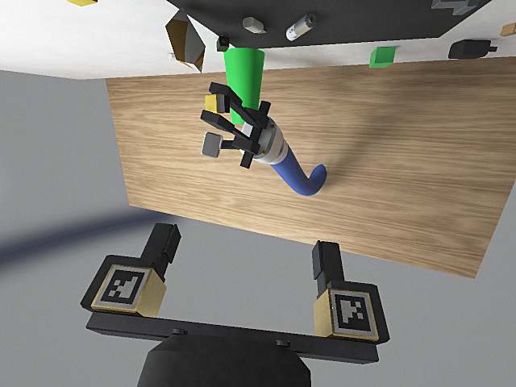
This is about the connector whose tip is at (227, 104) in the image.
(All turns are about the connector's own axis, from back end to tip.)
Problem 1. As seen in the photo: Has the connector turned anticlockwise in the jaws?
Yes
